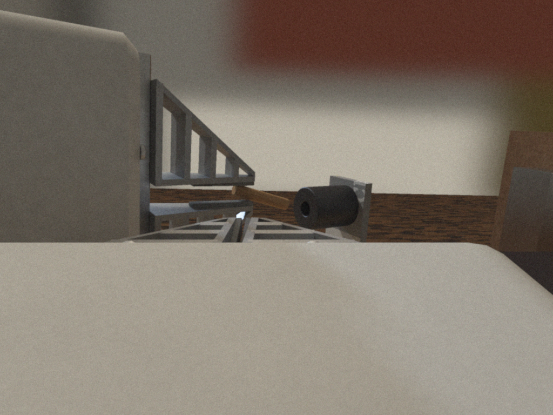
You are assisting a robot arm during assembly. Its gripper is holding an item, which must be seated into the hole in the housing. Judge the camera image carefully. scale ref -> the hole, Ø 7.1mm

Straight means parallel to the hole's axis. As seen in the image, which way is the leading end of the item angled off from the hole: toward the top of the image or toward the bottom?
bottom
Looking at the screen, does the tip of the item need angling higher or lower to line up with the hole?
Higher
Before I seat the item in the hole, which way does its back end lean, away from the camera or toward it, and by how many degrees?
Toward the camera, by 5.0 degrees.
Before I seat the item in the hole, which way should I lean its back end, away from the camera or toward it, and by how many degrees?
Away from the camera, by 5.0 degrees.
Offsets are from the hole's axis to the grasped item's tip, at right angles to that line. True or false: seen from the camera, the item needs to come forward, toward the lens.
True
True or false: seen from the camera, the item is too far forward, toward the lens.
False
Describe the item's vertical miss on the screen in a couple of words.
Too far up
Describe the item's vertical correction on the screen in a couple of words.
Move it down
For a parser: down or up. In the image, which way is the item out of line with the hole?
up
